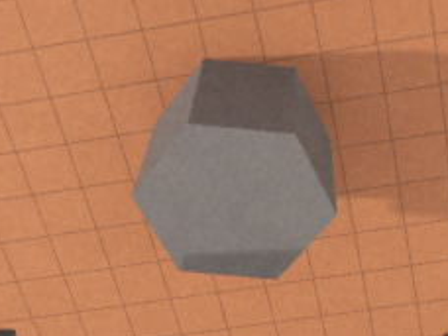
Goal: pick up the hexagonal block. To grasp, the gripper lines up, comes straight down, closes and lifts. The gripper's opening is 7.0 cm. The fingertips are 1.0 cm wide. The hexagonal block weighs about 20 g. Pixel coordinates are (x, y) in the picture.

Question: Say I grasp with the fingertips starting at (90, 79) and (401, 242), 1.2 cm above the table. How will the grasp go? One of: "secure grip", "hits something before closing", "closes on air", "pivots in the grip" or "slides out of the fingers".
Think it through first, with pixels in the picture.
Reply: Way in: clear.
The fingers overlap it by 1.3 cm from their tips.
Width at the pads: 3.1 cm
Once gripped, the pads press on it head-on.
Weight: about 20 g
Center of mass: (239, 165), 0.1 cm horizontally from the middle of where it's gripped
The pads can hold that.
Answer: secure grip
